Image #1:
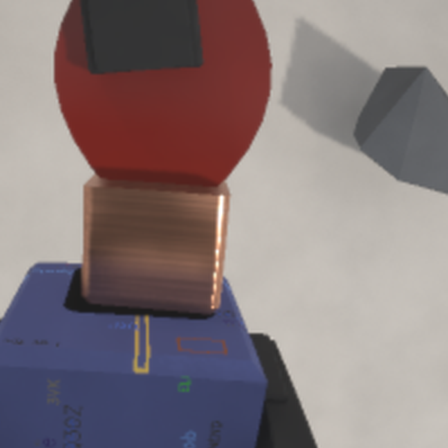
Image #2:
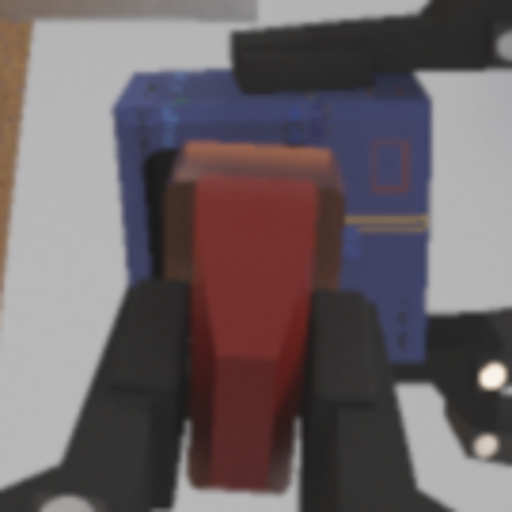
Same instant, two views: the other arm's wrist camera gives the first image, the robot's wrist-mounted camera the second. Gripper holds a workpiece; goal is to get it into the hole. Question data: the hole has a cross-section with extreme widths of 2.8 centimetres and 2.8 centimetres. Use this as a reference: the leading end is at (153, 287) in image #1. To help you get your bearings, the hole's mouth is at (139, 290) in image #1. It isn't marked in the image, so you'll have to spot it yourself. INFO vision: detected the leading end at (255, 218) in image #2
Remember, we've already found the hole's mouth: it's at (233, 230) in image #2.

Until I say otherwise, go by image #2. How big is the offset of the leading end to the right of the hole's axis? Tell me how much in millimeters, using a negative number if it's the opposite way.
3.3

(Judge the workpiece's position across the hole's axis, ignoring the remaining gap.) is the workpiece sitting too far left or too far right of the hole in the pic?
too far right

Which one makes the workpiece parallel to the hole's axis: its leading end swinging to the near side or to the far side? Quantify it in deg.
0 degrees

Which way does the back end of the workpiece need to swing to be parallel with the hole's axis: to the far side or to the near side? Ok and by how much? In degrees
0 degrees

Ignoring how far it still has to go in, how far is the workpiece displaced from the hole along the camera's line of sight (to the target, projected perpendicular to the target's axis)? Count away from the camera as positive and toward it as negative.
-3.1 mm

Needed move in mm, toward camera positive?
-3.1 mm
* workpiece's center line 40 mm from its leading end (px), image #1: (163, 76)
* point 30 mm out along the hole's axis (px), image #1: (146, 139)
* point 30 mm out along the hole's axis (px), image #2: (225, 306)
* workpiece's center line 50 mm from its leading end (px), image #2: (246, 363)
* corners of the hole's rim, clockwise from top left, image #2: (140, 149), (319, 144), (321, 308), (153, 310)
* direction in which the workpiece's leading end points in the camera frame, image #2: [0.15, -0.49, 0.86]
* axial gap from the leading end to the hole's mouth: 2.0 mm
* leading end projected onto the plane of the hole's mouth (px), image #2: (255, 213)
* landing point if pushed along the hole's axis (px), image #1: (153, 296)
